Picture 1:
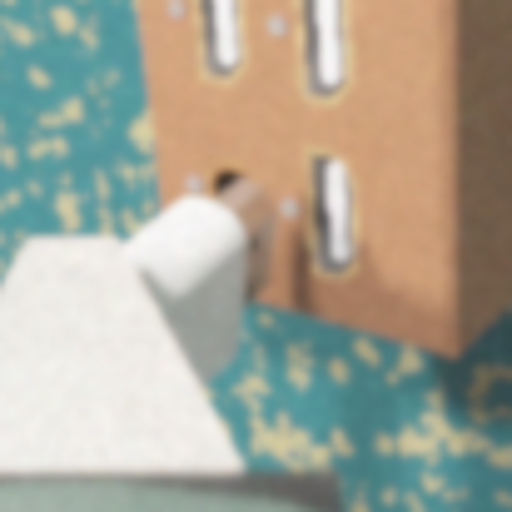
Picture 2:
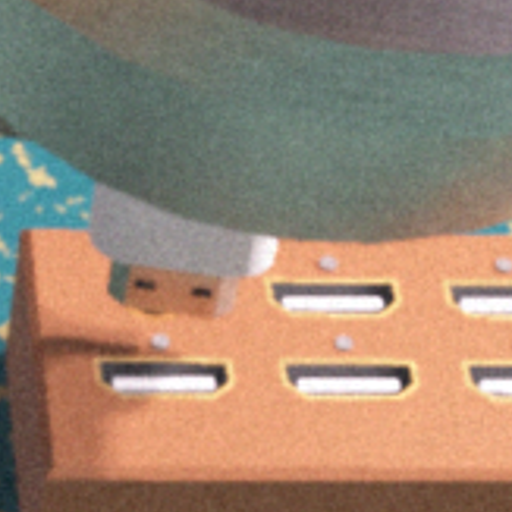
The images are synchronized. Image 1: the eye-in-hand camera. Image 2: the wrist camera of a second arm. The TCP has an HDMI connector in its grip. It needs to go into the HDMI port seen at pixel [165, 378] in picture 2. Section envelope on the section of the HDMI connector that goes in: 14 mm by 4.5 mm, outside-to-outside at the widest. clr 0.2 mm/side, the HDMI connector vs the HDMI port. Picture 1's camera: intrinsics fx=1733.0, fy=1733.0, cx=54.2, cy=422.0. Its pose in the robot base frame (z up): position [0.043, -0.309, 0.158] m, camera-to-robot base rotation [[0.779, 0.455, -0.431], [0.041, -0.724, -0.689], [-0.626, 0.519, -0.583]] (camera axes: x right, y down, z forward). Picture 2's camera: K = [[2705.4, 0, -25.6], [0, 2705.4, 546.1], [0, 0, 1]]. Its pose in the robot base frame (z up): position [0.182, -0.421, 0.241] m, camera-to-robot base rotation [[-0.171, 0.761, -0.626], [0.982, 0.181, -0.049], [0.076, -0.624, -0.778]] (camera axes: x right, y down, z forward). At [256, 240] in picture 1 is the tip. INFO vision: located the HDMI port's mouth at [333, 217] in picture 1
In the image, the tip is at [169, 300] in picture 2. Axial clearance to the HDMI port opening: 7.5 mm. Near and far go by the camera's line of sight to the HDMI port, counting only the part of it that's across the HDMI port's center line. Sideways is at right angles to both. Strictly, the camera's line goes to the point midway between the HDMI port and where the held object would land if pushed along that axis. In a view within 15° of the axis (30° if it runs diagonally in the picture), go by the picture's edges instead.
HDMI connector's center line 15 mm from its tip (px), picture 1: [175, 310]
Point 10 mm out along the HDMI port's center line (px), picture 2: [177, 315]
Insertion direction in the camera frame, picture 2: [-0.08, 0.62, 0.78]
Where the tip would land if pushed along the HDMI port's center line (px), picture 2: [160, 347]
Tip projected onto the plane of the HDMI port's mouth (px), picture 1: [295, 208]
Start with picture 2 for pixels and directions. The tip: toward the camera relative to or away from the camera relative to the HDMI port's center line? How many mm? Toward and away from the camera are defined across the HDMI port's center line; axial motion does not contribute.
Away, 4.6 mm
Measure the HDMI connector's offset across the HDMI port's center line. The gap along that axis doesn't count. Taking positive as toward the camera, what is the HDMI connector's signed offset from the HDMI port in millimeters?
-4.6 mm
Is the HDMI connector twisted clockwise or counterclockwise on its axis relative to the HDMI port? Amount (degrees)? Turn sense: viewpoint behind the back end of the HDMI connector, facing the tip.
Clockwise, 10.2°
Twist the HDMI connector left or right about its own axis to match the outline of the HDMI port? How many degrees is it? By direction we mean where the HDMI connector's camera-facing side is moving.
Right, 10.2°
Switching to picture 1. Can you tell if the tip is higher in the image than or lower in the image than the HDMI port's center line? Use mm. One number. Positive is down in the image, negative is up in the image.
-3.3
